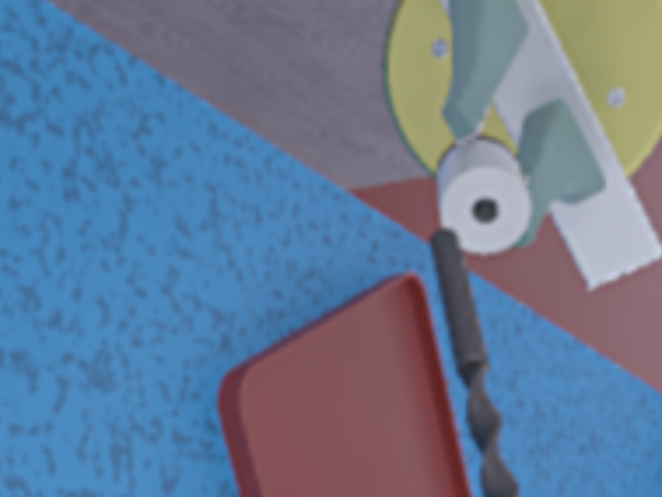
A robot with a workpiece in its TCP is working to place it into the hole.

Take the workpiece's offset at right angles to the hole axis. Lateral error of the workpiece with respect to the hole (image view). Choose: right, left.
Left
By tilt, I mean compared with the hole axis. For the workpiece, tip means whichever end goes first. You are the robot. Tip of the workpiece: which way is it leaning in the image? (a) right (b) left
b
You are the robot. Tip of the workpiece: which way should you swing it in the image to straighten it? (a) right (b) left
a
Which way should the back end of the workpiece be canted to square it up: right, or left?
It should be canted left.
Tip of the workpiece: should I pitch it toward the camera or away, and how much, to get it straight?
Away, 17.4°
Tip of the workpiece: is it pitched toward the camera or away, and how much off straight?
Toward, 17.4°
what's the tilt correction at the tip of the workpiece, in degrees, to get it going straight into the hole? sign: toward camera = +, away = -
-17.4°
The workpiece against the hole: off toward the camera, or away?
toward the camera
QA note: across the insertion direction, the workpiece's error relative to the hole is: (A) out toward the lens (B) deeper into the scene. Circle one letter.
A
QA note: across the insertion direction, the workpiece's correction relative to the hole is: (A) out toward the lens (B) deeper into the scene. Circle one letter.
B
